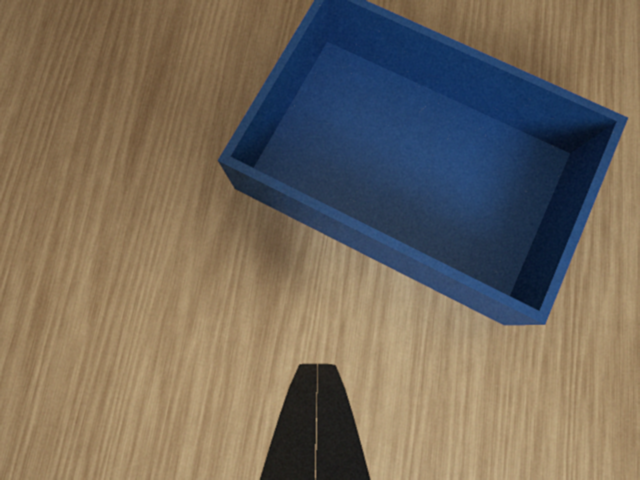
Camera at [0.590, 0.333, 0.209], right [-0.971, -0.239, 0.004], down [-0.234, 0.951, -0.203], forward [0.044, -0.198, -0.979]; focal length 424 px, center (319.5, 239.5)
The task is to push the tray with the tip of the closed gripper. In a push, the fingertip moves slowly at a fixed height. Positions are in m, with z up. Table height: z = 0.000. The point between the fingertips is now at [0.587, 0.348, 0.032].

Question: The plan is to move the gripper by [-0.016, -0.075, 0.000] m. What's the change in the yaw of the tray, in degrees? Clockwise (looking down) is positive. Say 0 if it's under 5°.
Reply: 0

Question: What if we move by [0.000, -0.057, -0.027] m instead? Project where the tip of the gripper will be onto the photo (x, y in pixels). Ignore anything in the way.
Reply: [345, 245]

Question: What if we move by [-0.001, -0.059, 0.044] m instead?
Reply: [362, 199]

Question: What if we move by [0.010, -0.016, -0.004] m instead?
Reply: [303, 322]

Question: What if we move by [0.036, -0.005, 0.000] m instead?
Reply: [234, 333]

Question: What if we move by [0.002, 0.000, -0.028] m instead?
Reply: [313, 361]

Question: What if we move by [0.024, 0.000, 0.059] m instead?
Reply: [229, 366]
